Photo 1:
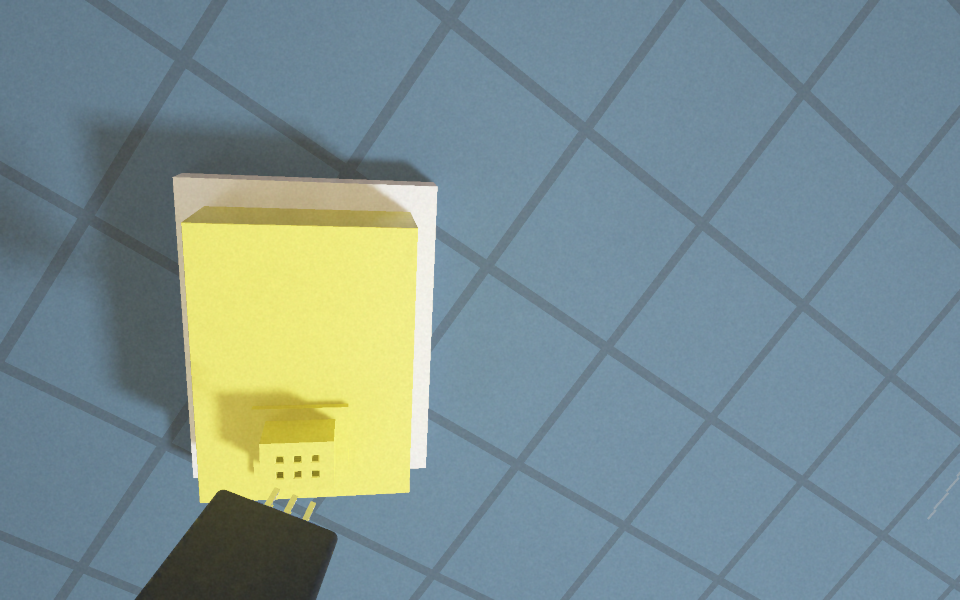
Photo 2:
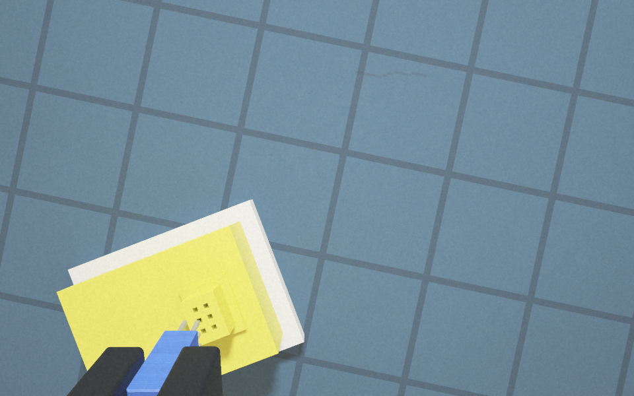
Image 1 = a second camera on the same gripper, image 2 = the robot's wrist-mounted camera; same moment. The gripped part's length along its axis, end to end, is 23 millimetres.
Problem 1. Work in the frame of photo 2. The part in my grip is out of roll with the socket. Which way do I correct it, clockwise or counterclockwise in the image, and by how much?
Counterclockwise, by 20°.
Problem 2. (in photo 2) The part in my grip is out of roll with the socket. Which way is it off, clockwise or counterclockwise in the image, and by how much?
Clockwise, by 20°.
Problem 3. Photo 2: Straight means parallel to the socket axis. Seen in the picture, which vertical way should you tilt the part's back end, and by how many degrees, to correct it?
Up, 11°
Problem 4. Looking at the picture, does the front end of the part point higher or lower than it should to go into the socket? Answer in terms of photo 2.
higher
